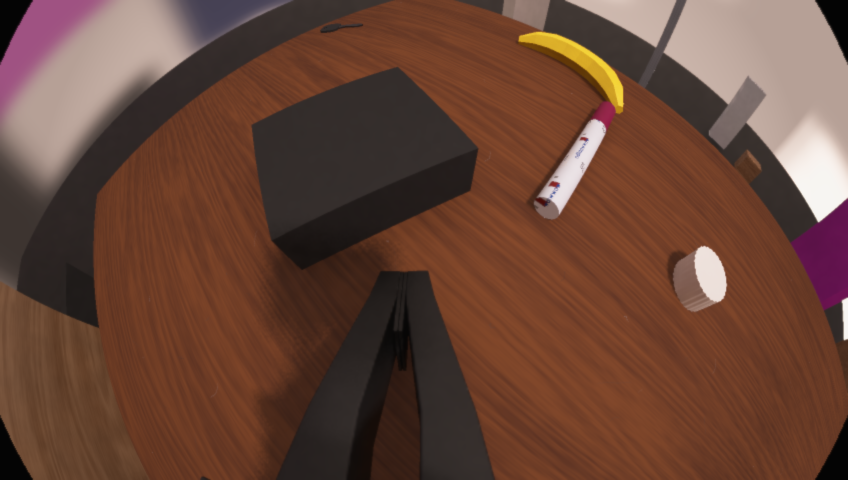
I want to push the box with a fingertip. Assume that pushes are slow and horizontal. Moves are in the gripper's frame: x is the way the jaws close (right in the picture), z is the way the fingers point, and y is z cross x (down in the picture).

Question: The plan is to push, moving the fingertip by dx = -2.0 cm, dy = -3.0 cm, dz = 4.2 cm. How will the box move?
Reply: It slides along with almost no turn.

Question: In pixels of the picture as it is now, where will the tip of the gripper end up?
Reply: (369, 198)

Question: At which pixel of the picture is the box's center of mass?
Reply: (352, 151)
